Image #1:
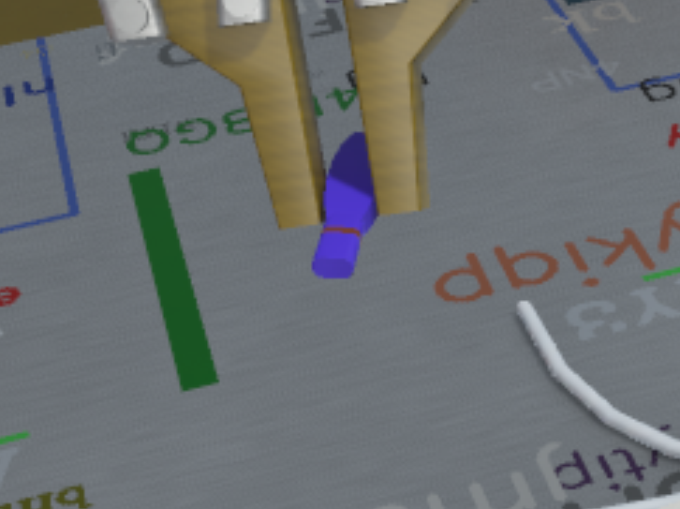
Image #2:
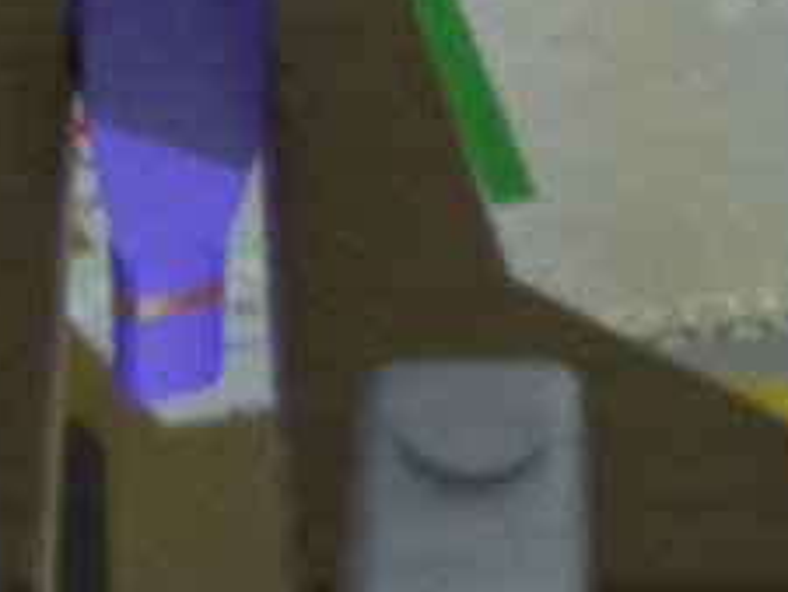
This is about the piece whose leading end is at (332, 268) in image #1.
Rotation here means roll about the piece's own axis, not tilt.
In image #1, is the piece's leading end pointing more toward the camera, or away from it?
Toward
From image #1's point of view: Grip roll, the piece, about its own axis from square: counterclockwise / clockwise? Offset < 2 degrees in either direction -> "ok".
Clockwise
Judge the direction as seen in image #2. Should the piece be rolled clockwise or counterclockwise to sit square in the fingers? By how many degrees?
12 degrees clockwise
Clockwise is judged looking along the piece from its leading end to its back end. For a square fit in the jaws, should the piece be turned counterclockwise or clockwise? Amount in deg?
12 degrees counterclockwise
